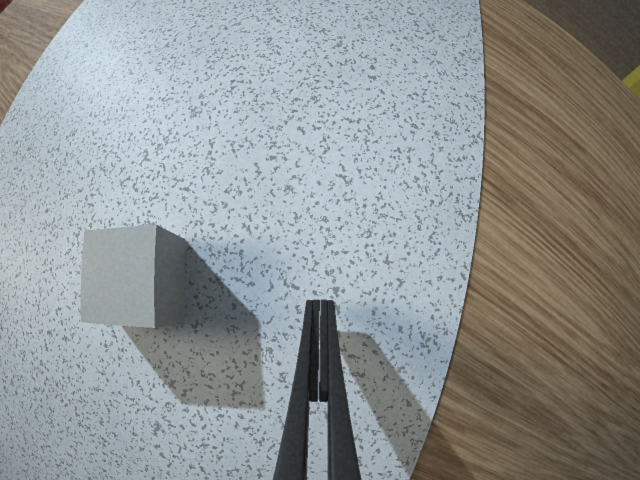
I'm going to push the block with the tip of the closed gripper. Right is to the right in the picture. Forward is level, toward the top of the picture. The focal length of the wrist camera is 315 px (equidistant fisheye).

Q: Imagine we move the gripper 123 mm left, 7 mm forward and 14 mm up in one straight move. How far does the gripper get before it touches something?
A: About 49 mm

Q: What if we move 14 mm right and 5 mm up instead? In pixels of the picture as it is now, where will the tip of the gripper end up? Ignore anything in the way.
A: (361, 305)

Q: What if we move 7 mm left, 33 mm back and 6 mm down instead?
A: (301, 392)
